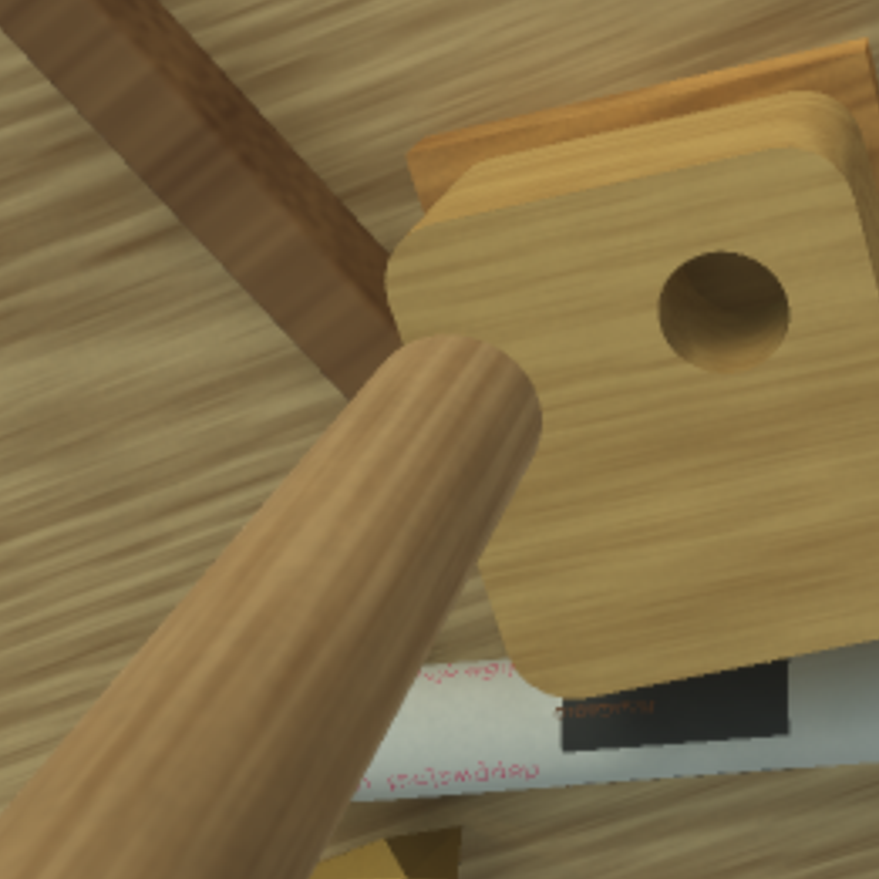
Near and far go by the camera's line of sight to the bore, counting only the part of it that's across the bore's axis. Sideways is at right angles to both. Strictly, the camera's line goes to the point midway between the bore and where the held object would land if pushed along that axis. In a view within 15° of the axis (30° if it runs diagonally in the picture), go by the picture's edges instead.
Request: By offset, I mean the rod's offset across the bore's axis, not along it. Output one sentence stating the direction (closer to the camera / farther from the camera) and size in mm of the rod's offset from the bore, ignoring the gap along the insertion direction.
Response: The rod is 3 mm closer to the camera.
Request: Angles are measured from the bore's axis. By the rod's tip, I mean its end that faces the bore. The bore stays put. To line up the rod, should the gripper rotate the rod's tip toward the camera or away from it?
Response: Rotate the tip 2° toward the camera.
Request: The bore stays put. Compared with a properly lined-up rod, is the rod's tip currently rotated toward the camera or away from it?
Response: The tip is rotated 2° away from the camera.
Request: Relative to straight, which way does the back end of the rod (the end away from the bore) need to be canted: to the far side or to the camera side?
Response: Far side
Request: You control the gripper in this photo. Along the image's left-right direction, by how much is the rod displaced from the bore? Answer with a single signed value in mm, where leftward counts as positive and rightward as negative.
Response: +15 mm
